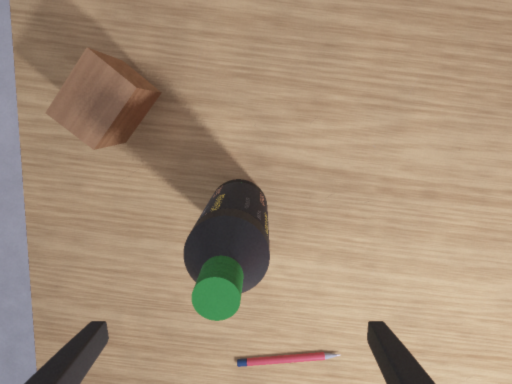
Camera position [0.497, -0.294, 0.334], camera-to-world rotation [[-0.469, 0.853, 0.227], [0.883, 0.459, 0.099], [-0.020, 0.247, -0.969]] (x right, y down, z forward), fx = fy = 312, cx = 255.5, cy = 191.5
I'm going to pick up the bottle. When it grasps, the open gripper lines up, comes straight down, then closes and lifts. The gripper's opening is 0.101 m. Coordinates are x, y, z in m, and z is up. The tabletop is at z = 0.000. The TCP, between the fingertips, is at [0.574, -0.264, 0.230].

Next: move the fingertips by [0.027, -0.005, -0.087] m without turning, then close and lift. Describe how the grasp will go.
It's held firmly, and lifts cleanly.

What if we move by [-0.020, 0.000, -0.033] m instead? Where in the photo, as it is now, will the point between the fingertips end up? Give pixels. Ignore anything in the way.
[261, 251]
